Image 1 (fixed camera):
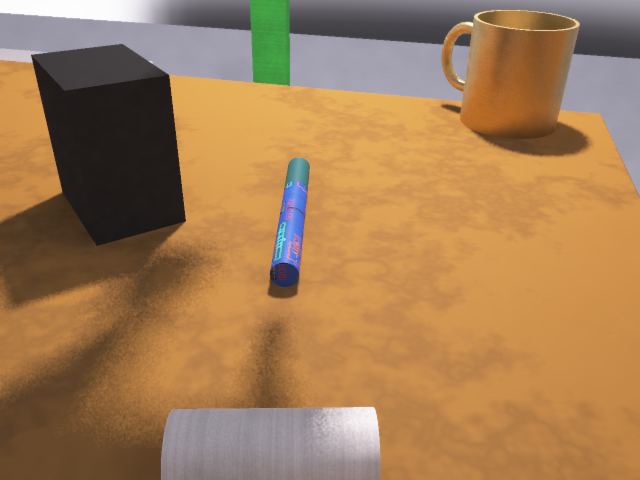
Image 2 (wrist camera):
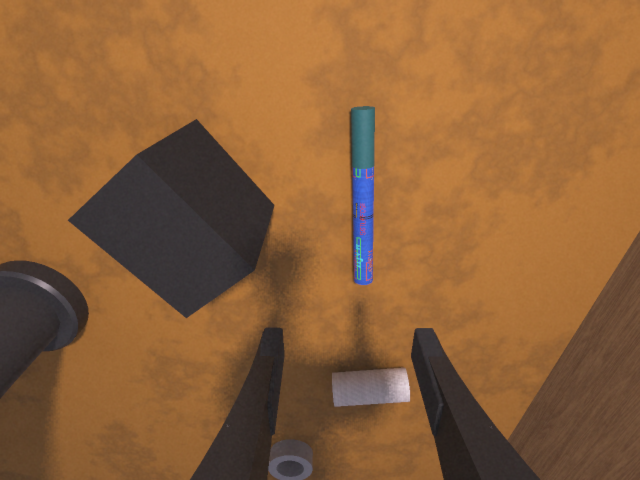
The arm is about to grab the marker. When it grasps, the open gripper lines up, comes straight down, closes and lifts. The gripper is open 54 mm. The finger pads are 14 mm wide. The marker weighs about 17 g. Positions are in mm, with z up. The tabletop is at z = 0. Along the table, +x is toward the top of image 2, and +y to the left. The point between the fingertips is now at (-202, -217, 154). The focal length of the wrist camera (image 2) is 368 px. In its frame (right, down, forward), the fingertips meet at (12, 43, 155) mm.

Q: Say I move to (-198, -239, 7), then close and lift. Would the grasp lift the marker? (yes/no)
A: yes
